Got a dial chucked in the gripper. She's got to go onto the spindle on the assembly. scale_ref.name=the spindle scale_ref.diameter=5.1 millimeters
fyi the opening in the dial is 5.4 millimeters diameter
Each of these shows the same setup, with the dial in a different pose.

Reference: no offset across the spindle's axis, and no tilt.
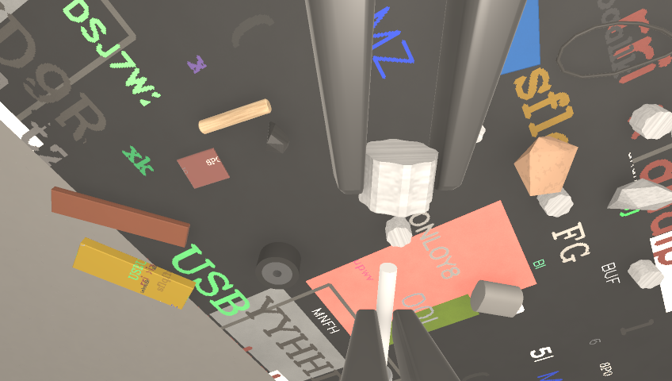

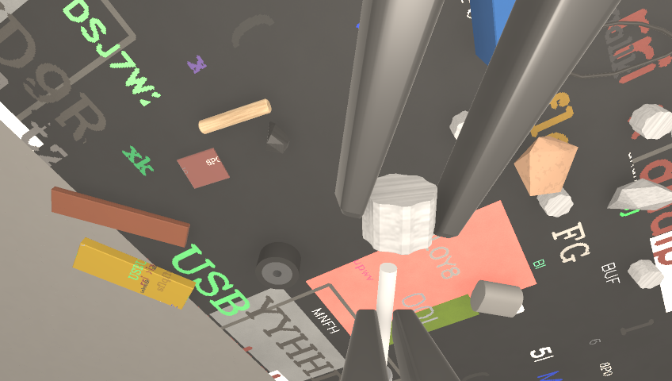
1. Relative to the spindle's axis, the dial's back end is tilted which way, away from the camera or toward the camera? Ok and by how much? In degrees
toward, 2°
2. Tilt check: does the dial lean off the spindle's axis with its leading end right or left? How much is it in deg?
right, 4°
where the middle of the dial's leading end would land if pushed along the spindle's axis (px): (394, 272)

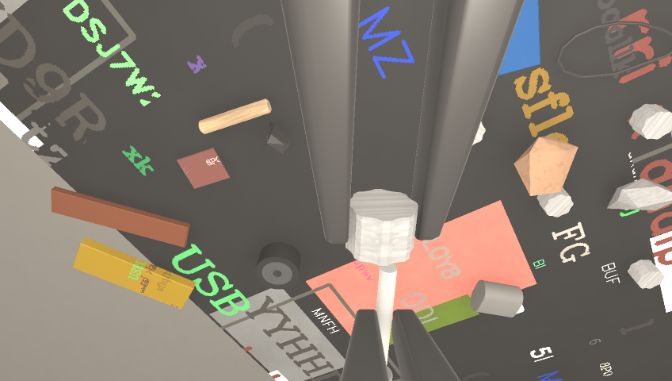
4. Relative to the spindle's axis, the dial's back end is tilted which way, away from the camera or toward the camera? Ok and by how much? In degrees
0°
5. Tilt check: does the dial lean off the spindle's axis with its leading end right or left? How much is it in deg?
0°
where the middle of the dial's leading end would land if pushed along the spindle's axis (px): (377, 263)
